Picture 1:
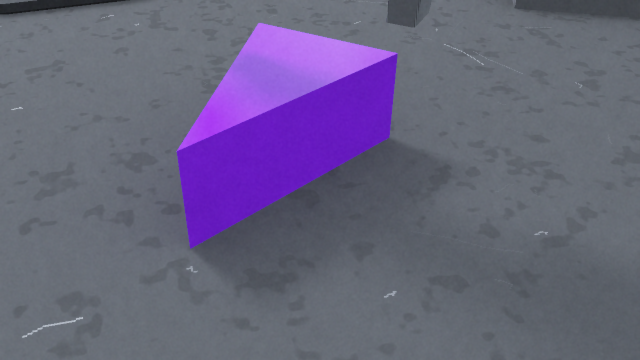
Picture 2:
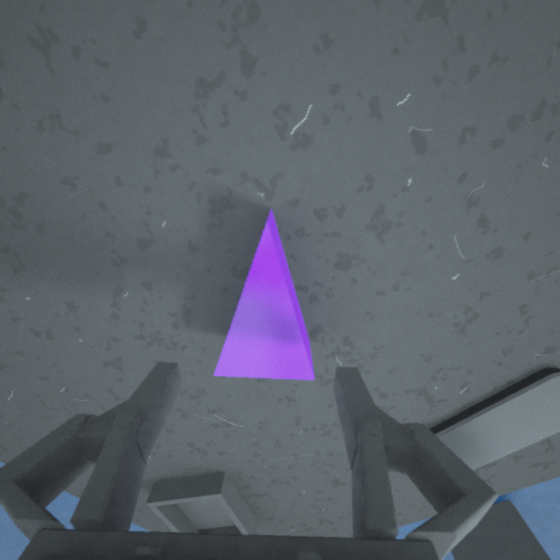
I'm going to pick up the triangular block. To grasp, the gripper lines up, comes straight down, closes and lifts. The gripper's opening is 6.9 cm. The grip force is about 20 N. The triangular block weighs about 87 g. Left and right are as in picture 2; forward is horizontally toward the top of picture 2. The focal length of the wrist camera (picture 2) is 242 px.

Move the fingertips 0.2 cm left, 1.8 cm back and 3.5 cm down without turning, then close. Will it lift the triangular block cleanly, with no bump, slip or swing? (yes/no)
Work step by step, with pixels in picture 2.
Open fingertips: (204, 352) and (317, 355)
Their height above the table: 2.6 cm
Way in: clear.
The fingers overlap it by 1.0 cm from their tips.
Width at the pads: 5.7 cm
Once gripped, the pads press on it about 5° from head-on.
Weight: about 87 g
Center of mass: (267, 317), 2.2 cm horizontally from the middle of where it's gripped
The pads can hold that.
Answer: yes

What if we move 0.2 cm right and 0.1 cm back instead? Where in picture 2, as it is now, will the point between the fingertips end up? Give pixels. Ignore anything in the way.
(262, 379)

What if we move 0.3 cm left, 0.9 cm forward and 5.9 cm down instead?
(260, 295)

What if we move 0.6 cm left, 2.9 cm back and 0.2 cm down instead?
(247, 416)
